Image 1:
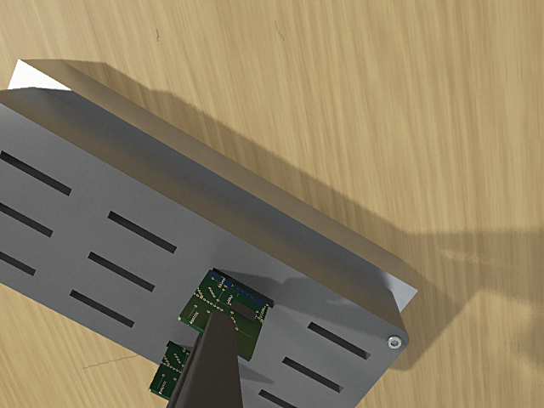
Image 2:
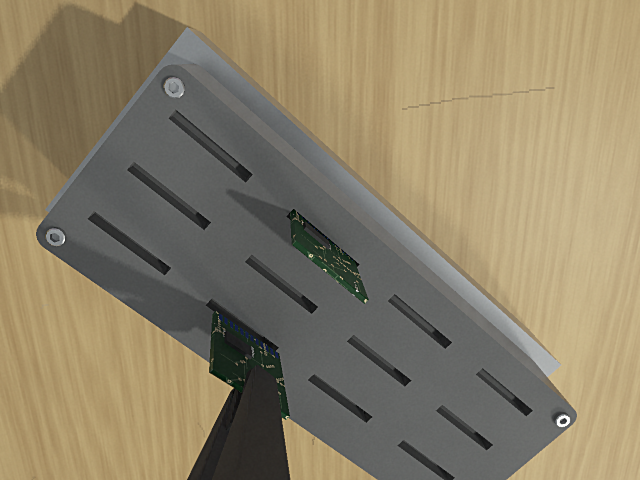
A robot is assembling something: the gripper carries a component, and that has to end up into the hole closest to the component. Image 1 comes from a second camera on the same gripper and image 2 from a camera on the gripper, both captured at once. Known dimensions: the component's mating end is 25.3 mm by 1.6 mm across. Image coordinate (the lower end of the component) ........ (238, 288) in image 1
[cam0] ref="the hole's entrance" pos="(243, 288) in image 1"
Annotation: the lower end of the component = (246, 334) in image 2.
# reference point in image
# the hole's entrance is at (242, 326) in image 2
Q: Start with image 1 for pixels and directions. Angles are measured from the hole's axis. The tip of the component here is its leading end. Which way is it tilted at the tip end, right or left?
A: right
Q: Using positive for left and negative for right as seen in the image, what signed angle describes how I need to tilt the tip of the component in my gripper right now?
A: 5°
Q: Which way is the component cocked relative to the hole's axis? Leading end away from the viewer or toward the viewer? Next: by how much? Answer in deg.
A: toward, 2°
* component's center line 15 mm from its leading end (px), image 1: (227, 310)
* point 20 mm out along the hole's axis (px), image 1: (235, 318)
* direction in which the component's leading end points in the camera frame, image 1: [0.17, -0.32, 0.93]
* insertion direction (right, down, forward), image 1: [0.07, -0.32, 0.95]
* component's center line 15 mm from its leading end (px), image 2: (248, 361)
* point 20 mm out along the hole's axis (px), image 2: (237, 361)
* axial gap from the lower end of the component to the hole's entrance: 2 mm
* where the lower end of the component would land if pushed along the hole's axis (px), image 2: (247, 330)
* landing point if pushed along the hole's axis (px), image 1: (239, 285)
